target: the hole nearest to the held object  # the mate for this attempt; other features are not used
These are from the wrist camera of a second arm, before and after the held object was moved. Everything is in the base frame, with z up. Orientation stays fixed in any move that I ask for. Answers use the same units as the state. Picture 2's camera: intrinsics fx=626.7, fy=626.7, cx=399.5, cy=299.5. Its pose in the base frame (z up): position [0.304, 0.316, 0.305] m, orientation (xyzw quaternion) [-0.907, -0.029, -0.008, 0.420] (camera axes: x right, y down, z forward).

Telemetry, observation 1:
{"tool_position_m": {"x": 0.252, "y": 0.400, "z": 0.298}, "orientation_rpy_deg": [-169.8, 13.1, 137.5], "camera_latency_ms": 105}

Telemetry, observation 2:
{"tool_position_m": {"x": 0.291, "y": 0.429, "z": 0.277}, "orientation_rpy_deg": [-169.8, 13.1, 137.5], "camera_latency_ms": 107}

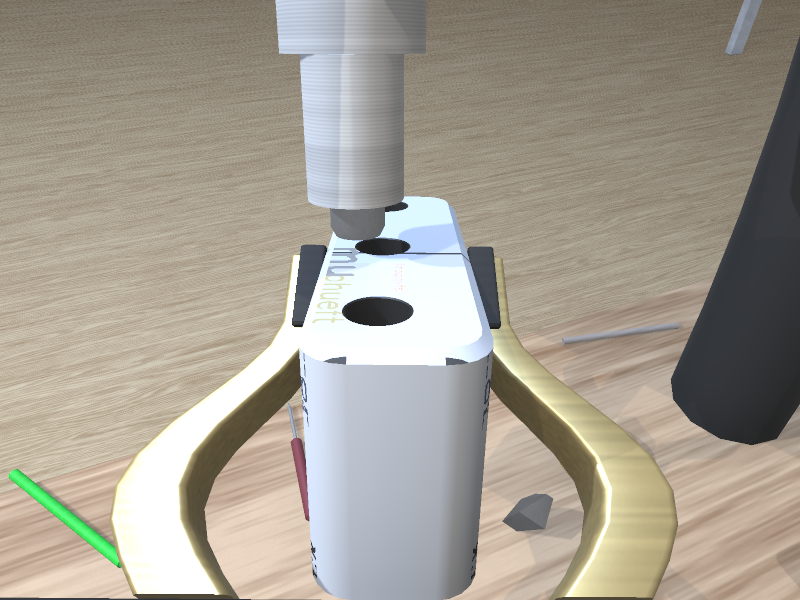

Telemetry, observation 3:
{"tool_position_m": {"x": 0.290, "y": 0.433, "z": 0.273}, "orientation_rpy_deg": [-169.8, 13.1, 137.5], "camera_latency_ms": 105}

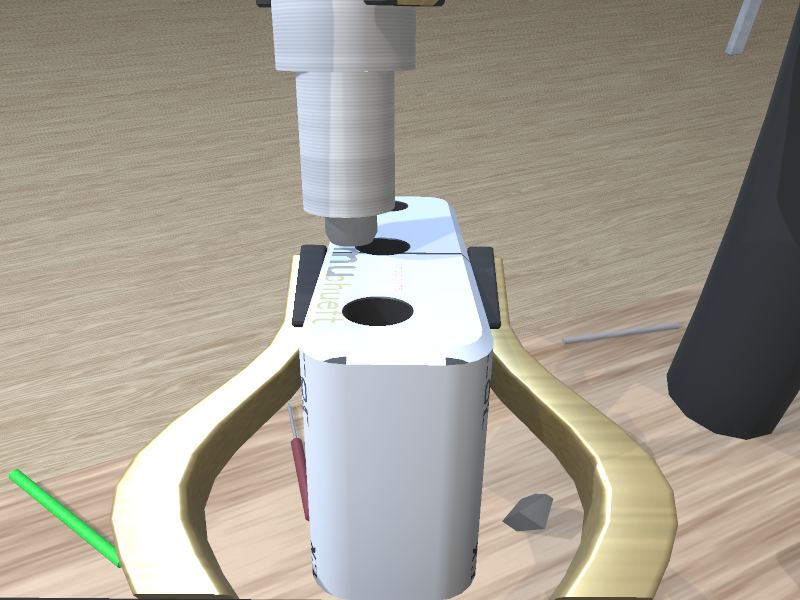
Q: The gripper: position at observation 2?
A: {"x": 0.291, "y": 0.429, "z": 0.277}
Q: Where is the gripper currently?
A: {"x": 0.290, "y": 0.433, "z": 0.273}
